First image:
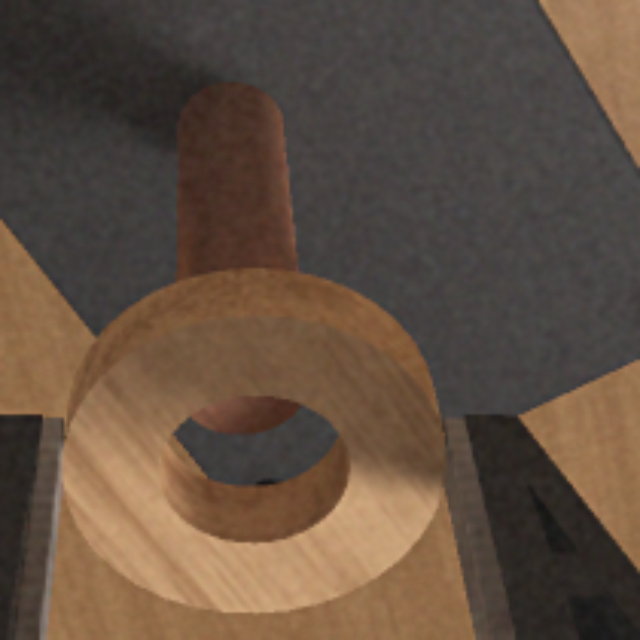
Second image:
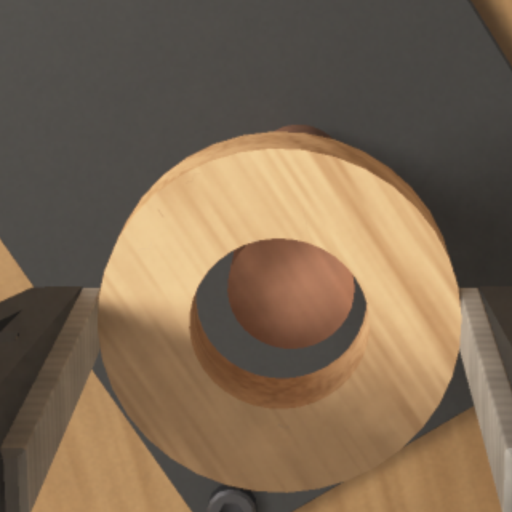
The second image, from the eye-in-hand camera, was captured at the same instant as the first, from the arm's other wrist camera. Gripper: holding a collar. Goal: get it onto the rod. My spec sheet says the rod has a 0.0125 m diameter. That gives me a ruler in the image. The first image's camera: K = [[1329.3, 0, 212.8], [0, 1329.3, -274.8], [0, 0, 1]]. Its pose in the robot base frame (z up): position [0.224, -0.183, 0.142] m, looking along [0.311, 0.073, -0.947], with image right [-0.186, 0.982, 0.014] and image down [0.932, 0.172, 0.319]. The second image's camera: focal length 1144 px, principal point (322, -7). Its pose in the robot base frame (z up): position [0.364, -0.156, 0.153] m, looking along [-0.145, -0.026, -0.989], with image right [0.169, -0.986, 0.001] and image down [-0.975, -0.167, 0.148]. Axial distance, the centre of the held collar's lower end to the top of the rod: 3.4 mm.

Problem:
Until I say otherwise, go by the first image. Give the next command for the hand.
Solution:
It's lined up and straight, so slide it straight on.
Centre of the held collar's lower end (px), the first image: (251, 416)
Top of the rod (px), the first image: (242, 382)
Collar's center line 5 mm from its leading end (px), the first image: (254, 463)
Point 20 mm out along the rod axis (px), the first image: (250, 584)
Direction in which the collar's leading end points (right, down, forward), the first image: [-0.01, -0.31, 0.95]
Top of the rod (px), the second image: (290, 289)
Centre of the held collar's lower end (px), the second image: (281, 298)
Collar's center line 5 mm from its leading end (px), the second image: (279, 320)
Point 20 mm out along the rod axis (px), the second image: (284, 388)
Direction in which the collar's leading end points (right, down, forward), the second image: [0.00, -0.15, 0.99]
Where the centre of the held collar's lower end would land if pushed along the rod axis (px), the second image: (282, 283)
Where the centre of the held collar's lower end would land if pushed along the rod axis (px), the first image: (250, 386)
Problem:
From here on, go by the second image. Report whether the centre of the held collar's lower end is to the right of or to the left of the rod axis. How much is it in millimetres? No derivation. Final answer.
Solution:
Left, 0.8 mm
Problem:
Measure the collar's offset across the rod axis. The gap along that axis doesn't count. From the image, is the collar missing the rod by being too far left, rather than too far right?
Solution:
Yes
